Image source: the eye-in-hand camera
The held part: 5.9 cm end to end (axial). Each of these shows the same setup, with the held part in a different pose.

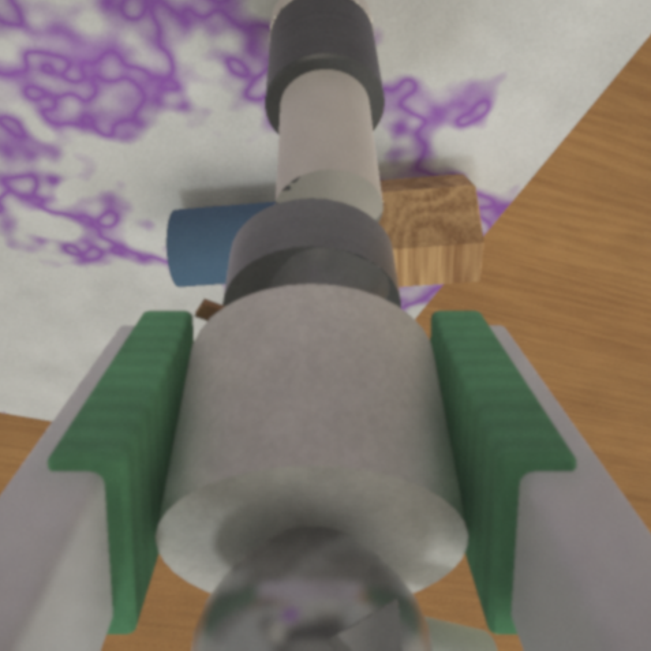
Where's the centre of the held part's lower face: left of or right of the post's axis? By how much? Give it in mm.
2.9 mm left
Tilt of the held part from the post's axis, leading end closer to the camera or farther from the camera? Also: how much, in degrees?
5 degrees farther
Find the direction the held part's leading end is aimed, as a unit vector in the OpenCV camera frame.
[0.00, -0.58, 0.81]

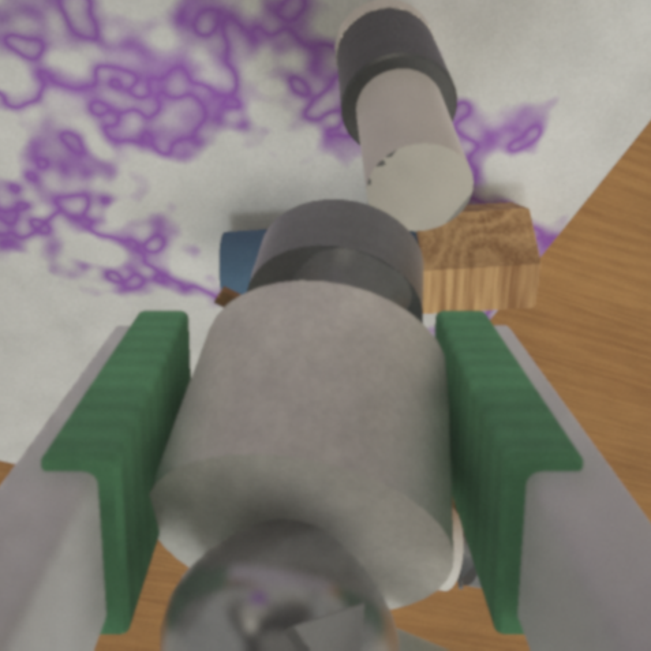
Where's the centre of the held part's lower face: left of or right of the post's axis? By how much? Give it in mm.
14.4 mm left
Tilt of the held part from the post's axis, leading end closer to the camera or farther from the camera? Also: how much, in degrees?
0 degrees
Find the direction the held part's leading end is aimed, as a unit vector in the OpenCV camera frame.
[0.15, -0.56, 0.81]
